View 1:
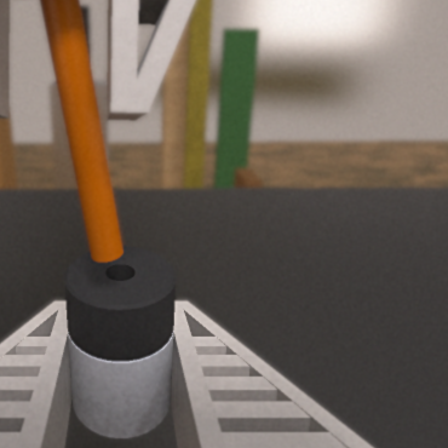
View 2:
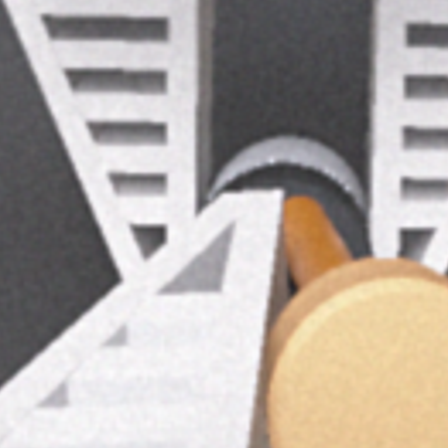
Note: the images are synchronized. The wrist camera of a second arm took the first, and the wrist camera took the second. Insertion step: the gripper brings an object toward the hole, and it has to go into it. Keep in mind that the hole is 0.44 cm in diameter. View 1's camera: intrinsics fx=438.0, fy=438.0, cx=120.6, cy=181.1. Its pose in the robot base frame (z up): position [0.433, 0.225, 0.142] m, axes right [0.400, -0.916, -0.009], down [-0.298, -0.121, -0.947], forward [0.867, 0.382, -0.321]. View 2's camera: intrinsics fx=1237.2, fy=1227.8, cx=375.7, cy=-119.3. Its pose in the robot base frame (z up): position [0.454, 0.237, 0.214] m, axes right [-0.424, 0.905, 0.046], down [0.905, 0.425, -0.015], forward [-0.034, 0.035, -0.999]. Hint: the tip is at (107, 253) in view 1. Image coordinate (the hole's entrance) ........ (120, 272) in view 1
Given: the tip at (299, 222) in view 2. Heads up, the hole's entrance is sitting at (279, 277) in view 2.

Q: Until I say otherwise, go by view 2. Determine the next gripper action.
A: Tilt the object's tail end 9° left and 2° toward the top of the picture, pivoting on its tip. Move the object 1.8 mm left and 6.0 mm toward the bottom of the picture. Then push it straight in.

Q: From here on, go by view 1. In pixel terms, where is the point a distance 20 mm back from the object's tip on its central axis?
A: (78, 100)

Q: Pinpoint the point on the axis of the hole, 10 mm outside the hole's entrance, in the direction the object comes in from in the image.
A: (119, 210)

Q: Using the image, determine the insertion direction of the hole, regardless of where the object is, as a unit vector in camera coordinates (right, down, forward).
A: [0.01, 0.93, 0.36]

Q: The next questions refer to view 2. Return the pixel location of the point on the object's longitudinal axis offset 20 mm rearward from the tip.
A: (340, 302)

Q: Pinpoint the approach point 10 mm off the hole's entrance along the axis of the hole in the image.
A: (274, 311)

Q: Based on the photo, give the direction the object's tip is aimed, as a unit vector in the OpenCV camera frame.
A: [-0.19, 0.02, 0.98]

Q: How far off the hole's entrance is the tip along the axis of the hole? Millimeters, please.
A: 6.7 mm

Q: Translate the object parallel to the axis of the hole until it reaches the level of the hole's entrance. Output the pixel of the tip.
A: (300, 205)

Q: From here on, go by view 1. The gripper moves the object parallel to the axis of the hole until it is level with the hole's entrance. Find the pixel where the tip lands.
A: (108, 297)

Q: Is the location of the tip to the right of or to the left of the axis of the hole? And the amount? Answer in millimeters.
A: 1.8 mm left

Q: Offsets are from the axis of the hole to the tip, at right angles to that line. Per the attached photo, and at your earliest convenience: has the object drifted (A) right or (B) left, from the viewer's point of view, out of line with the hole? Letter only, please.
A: B
